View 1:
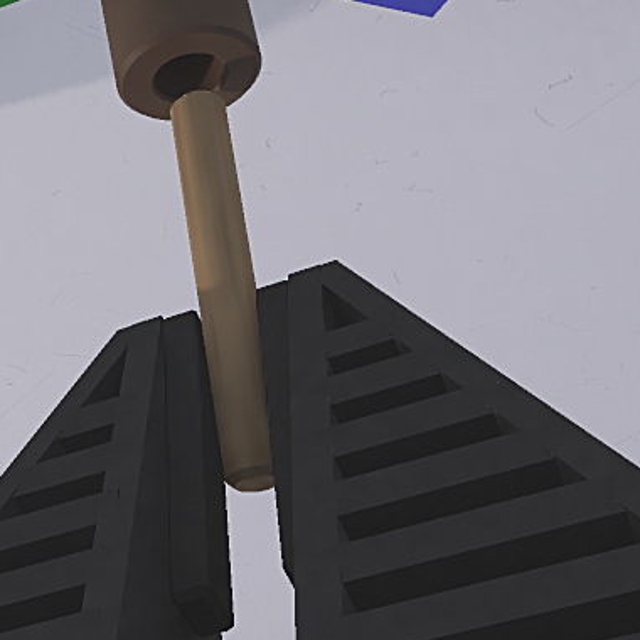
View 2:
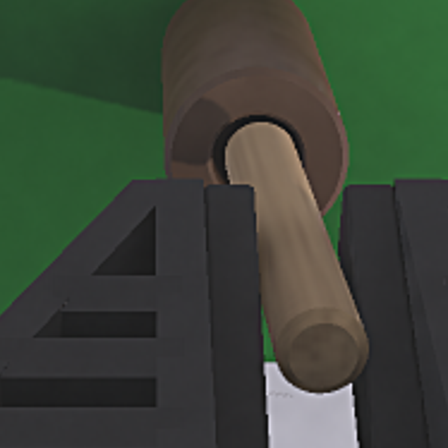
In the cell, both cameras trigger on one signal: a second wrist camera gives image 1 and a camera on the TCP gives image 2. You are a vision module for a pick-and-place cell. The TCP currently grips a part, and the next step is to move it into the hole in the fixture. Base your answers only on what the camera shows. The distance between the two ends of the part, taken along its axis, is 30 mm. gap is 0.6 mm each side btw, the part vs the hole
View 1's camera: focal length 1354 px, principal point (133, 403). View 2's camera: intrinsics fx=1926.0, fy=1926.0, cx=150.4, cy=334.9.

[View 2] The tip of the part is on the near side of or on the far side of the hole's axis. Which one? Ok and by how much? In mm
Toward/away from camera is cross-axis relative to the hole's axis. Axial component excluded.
Near side, 0.8 mm
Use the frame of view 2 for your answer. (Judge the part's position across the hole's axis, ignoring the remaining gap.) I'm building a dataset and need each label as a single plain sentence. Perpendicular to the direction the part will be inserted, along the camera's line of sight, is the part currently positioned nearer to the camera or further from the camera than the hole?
It is positioned nearer to the camera.
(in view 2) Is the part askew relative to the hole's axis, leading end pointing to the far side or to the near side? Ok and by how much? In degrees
Near side, 1 deg
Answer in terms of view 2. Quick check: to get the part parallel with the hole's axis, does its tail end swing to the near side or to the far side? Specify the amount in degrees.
Near side, 1 deg
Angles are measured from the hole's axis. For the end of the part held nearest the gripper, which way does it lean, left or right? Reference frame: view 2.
right
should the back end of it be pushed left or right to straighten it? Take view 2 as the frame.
left
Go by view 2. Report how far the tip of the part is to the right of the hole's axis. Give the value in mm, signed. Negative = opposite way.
0.2
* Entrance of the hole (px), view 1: (190, 78)
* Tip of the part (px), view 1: (196, 103)
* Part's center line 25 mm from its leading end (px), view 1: (247, 417)
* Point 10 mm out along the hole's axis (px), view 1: (214, 194)
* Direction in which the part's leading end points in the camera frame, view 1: [-0.11, -0.91, 0.40]
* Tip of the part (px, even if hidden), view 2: (259, 153)
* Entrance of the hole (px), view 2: (256, 159)
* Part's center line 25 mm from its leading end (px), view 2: (310, 315)
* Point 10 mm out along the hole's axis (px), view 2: (266, 213)
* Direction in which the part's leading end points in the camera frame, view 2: [-0.04, -0.38, 0.92]
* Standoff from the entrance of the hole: 1.6 mm
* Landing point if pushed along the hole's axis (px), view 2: (257, 146)
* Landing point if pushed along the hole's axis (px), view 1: (193, 85)
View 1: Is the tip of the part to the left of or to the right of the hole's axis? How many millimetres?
Right, 0.1 mm
